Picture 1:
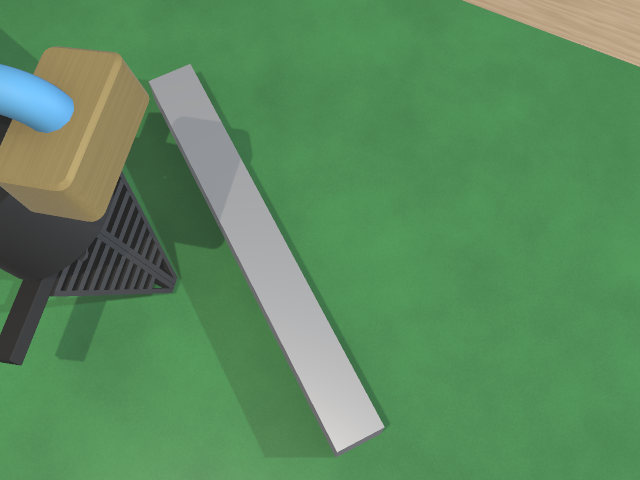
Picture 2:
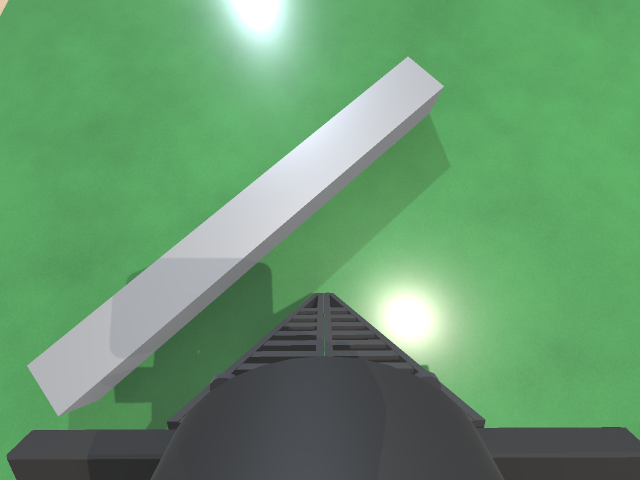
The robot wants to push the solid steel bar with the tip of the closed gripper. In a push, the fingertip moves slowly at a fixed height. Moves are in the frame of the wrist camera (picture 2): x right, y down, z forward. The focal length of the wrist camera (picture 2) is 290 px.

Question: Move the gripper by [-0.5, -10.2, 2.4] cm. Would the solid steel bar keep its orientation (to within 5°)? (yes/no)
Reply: no
